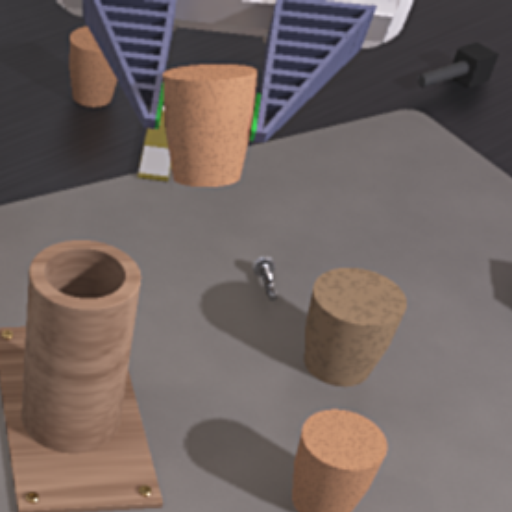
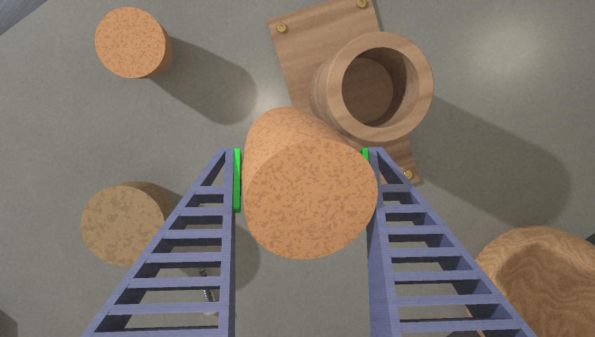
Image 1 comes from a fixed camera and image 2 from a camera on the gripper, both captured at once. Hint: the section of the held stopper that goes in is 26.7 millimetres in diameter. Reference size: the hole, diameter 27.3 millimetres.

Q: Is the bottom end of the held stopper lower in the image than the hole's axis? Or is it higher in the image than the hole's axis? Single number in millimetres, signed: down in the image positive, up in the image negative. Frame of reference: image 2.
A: 16
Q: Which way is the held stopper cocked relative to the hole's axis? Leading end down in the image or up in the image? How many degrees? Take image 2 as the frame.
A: 17.5° up
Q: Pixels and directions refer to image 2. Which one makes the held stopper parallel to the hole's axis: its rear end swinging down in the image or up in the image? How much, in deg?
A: 17.5° up
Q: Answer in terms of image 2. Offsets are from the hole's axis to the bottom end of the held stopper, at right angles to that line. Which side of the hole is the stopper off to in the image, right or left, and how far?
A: Left, 34 mm
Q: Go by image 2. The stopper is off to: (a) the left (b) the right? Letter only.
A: a
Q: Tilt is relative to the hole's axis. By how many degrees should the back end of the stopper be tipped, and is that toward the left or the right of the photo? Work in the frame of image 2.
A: 8.2°, toward the left.
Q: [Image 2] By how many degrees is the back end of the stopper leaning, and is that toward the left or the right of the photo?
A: 8.2°, toward the right.
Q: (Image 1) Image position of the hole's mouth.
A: (85, 272)
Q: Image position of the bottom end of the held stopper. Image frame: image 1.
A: (206, 178)
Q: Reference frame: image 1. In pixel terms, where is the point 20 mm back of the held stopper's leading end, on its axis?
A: (208, 114)
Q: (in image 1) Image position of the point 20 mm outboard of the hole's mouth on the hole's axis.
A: (89, 223)
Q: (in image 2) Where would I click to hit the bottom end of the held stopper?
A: (284, 143)
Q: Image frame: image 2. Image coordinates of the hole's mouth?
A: (380, 88)
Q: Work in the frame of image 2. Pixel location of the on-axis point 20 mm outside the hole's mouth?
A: (398, 85)
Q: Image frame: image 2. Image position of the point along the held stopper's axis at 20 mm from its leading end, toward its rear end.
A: (299, 176)
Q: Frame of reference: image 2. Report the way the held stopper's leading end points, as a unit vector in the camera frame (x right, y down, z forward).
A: [-0.21, -0.43, 0.88]
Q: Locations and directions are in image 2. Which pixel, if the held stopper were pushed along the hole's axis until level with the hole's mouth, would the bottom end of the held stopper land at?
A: (280, 135)
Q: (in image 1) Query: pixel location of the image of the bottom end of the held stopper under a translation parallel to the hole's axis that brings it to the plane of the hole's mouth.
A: (191, 258)
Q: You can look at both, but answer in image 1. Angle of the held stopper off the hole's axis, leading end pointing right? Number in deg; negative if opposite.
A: 7.7
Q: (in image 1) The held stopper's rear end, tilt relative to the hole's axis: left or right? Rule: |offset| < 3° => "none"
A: left
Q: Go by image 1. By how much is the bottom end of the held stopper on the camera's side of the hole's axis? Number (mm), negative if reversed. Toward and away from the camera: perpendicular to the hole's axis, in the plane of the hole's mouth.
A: -15
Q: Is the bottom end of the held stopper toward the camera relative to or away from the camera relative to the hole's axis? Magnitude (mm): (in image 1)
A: 15 mm away
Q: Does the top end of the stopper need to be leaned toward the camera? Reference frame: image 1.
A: Yes
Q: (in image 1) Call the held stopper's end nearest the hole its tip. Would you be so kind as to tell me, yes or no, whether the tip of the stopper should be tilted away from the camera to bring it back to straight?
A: Yes
